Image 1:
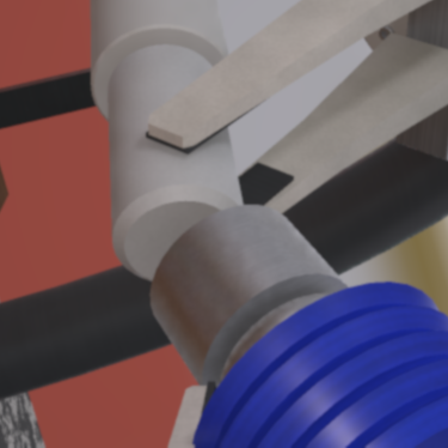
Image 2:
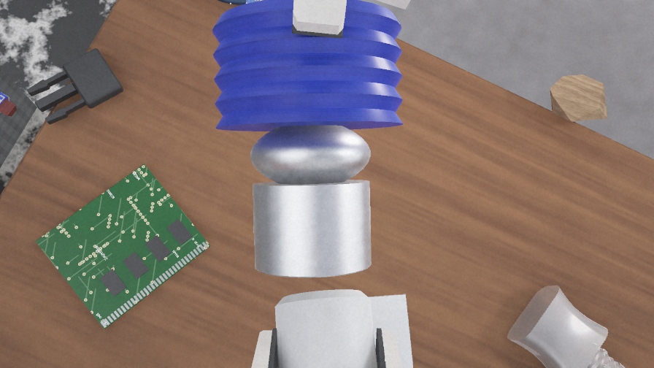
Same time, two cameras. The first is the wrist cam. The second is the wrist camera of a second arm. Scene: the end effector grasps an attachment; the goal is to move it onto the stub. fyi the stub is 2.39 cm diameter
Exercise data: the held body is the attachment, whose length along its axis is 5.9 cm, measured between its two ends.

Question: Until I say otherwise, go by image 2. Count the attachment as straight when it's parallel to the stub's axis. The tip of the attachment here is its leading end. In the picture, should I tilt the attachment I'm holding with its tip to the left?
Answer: No
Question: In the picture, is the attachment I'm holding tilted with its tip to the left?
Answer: Yes
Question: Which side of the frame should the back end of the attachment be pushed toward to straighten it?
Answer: Left
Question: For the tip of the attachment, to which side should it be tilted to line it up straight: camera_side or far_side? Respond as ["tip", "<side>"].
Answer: ["tip", "camera_side"]
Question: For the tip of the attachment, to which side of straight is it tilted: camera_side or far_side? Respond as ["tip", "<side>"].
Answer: ["tip", "far_side"]
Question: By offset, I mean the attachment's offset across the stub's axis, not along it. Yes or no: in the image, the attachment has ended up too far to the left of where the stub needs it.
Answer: Yes
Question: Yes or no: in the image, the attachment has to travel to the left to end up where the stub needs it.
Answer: No
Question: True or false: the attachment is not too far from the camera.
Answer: True
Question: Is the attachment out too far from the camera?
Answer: No
